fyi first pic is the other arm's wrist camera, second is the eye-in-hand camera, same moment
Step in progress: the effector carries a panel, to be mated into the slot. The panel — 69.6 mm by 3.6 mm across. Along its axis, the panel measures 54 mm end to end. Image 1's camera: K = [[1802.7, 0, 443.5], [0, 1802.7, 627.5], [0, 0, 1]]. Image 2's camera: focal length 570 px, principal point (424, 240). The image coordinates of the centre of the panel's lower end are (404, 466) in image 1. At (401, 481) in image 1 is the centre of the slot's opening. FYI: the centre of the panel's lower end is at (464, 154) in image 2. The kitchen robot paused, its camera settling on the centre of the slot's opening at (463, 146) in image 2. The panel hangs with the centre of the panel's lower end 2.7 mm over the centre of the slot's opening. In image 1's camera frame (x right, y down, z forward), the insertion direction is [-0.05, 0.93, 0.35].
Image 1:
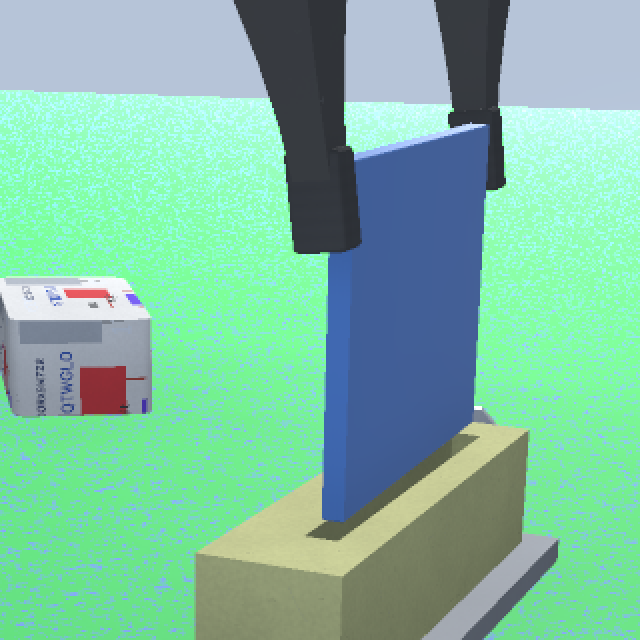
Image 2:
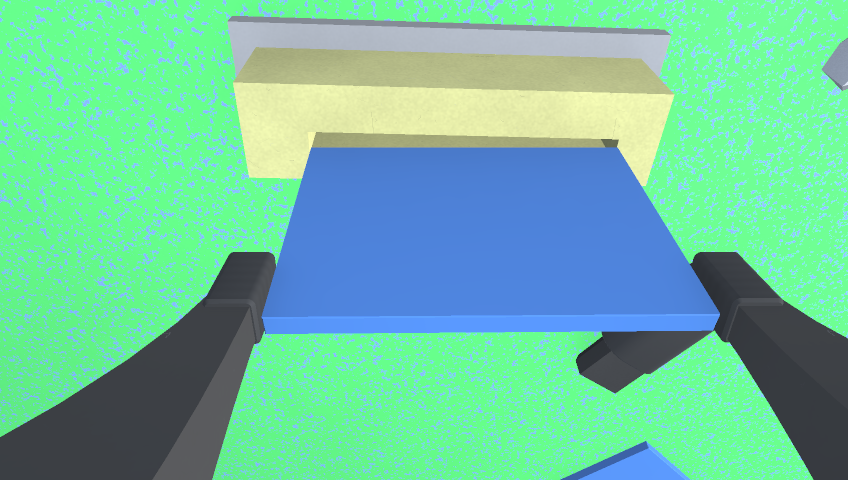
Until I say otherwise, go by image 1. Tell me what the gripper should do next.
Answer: It's lined up and straight, so guide it straight in.
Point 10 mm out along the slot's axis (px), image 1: (403, 424)
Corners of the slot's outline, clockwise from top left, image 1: (304, 536), (452, 432), (480, 436), (337, 541)
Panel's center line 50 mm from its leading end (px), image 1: (417, 166)
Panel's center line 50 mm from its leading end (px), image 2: (489, 305)
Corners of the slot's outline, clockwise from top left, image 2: (307, 131), (619, 139), (613, 160), (309, 153)
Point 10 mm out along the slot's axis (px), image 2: (467, 168)
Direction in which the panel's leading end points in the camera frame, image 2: [-0.02, -0.60, 0.80]
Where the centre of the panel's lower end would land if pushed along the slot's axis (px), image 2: (463, 148)
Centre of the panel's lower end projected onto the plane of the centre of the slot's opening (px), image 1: (404, 481)
